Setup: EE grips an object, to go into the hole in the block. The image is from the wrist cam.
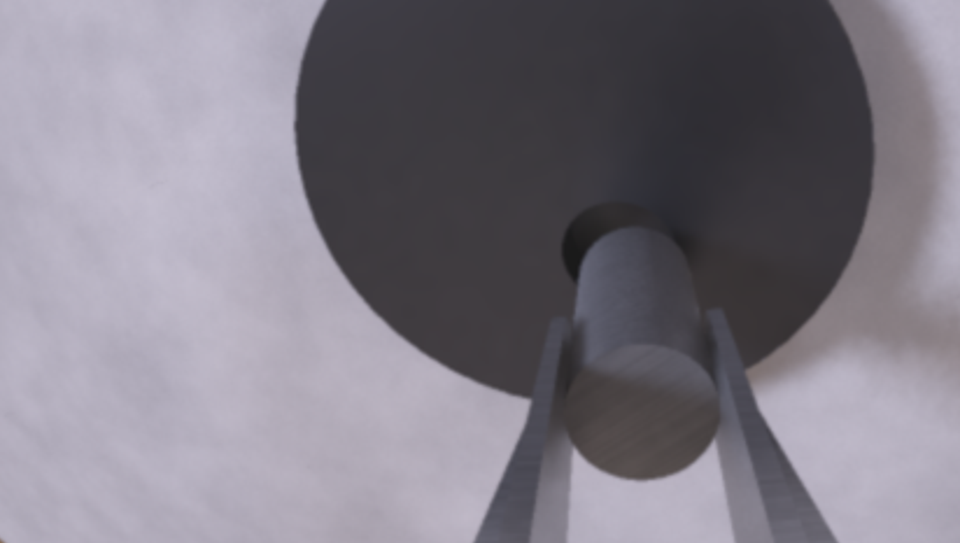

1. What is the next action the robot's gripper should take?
Tilt the object's back end 5 degrees left and 12 degrees away from the camera, pivoting on its tip. Shift the object 4.8 mm left and 1.3 mm towards the camera. Then guide it straight in.
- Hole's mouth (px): [619, 254]
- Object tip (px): [635, 280]
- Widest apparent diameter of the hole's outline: 117 px
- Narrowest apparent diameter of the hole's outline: 101 px
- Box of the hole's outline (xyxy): [561, 201, 677, 304]
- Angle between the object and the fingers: 0 degrees
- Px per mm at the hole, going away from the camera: 3.8
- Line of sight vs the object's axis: 20 degrees
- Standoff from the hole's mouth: 7.1 mm
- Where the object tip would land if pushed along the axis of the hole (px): [638, 264]
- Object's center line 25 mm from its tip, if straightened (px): [621, 345]
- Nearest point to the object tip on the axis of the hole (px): [615, 270]
